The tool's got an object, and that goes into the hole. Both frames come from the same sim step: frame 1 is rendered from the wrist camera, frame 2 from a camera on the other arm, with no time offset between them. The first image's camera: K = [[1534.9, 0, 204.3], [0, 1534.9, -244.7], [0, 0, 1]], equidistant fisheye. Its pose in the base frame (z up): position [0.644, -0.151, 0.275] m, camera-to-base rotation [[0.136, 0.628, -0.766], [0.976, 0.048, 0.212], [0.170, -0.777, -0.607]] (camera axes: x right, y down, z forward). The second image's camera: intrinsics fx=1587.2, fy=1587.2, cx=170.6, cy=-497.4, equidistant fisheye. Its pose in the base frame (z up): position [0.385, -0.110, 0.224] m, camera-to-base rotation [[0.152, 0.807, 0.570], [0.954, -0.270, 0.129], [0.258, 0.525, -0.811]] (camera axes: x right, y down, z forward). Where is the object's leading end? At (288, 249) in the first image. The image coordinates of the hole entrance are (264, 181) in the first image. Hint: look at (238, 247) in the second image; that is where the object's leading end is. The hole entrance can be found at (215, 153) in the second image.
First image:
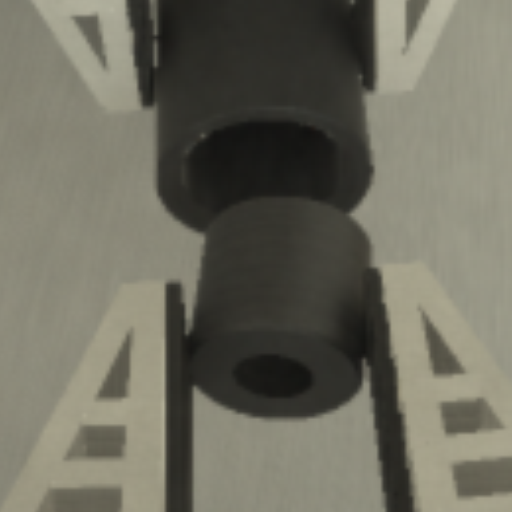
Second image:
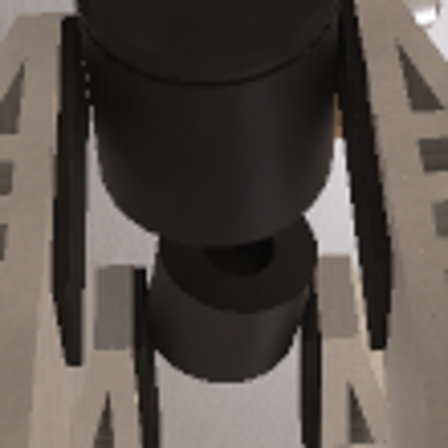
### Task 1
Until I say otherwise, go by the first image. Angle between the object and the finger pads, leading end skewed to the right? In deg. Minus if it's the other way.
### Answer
9
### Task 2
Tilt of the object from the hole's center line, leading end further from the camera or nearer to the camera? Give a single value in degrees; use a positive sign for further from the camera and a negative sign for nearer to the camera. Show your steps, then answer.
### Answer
If it were straight, the object would be seen about 53° from end-on
It's seen about 52° from end-on
Its rear end leans 53 - 52 = 1° nearer to the camera, so its leading end points further from the camera
Final answer: 1
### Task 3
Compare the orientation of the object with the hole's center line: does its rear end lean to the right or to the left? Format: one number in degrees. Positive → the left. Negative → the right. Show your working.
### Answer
Leading end at (288, 249)
10 mm back along its center line: (280, 321)
If it were straight, that would be at (293, 321)
The difference has a component of 13.7 px to the left
At about 9.29 px/mm, that's 13.7 / 9.29 = 1.5 mm
Its rear end leans asin(1.5 / 10) = 9° that way, so its leading end points to the right
Final answer: 9
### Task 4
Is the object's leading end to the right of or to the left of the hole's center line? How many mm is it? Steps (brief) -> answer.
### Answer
Leading end at (288, 249), hole at (264, 181)
Gap along the axis ≈ 13.7 mm
Pushed straight in, it lands at (281, 158)
Its miss has a component of 18.2 px to the right
Scale that way ≈ 8.4 px/mm
Offset = 18.2 / 8.4 = 2.2 mm
Final answer: 2.2 mm right
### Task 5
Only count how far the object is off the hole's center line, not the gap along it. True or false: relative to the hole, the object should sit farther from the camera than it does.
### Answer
True
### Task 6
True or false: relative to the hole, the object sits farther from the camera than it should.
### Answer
False
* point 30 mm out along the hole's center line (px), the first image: (278, 391)
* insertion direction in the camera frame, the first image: [-0.02, -0.57, 0.82]
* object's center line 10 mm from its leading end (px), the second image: (227, 291)
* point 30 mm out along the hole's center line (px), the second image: (222, 290)
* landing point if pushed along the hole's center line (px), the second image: (236, 181)
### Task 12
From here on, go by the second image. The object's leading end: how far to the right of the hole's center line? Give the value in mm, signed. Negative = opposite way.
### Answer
2.2
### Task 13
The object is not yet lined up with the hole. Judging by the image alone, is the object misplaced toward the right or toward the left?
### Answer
Toward the right
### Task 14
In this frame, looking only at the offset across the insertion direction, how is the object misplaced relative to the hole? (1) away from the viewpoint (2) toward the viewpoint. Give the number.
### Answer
2
